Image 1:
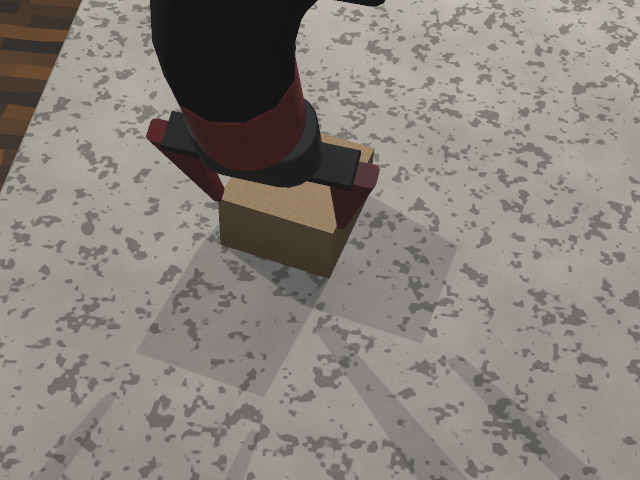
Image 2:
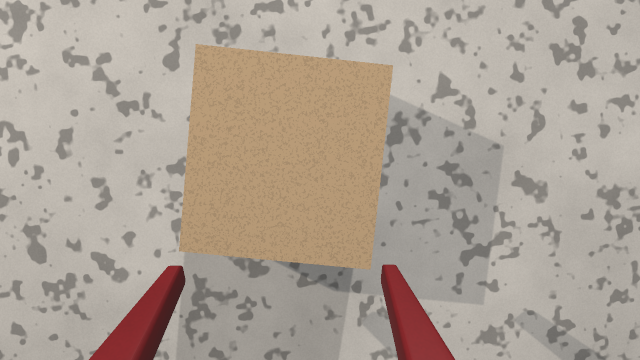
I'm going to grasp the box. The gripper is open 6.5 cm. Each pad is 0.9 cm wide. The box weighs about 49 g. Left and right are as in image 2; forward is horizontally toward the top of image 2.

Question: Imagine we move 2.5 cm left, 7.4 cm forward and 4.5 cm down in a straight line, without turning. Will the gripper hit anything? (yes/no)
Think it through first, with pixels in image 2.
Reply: Path of the gripper's tip: (283, 273) to (232, 76)
Height above the table: 4.9 cm to 0.4 cm
After 1.6 cm, a finger hits the box at (371, 235).
Answer: yes
